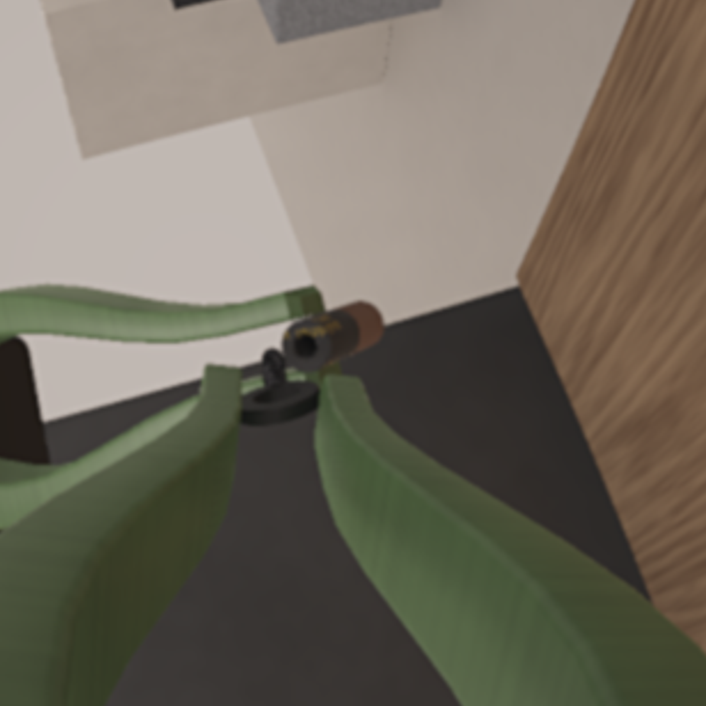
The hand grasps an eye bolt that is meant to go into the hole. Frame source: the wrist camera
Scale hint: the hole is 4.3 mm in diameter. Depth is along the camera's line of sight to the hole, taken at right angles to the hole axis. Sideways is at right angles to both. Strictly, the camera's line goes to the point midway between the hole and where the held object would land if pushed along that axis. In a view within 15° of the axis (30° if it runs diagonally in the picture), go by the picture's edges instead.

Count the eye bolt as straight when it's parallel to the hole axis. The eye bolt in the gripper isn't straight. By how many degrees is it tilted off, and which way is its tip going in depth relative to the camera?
21.8°, tip away from the camera
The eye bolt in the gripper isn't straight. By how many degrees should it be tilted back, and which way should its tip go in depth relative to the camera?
21.8°, tip toward the camera
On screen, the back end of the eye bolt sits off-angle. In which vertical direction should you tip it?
Up
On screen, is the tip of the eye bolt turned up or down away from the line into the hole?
up
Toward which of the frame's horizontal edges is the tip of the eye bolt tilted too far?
Toward the top edge
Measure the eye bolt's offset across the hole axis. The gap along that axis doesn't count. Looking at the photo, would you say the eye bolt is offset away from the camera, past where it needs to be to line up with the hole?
Yes
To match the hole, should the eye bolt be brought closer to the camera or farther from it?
Closer
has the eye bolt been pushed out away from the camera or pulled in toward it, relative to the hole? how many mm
pushed out away from the camera, 5 mm
